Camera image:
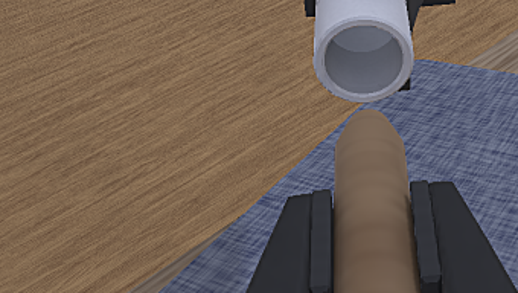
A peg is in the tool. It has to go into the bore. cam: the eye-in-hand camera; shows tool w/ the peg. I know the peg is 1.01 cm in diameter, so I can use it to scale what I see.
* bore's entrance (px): [363, 61]
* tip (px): [368, 127]
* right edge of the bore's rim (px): [403, 59]
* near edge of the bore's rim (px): [361, 27]
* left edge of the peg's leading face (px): [347, 128]
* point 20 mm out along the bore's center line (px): [368, 142]
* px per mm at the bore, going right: 6.5
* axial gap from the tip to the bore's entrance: 8 mm
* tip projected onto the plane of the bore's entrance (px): [366, 98]

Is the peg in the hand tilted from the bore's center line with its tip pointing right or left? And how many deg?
0 degrees

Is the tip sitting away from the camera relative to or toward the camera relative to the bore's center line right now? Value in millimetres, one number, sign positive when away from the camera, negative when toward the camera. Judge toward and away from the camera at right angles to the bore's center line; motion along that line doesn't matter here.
7
